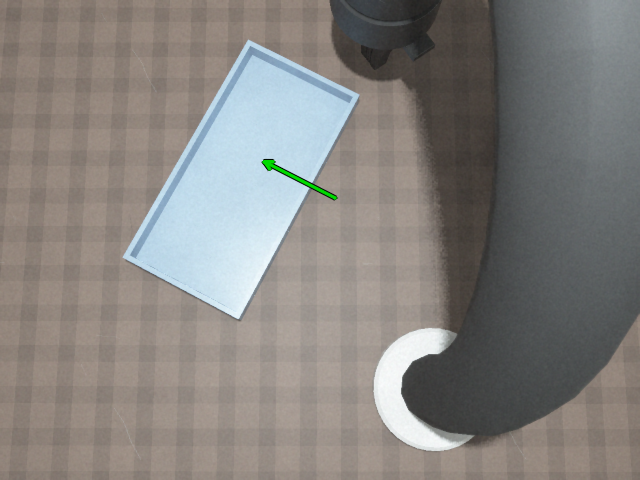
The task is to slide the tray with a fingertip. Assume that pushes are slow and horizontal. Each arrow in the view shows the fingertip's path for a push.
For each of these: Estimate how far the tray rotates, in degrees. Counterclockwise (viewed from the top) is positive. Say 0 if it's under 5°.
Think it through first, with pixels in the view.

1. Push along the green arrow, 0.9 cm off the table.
Center of mass: (245, 179)
Path: (335, 198) to (264, 161)
Looking along the push, its line passes 1.9 cm right of the center of mass.
Pushing on the right turns it counterclockwise.
Answer: 19
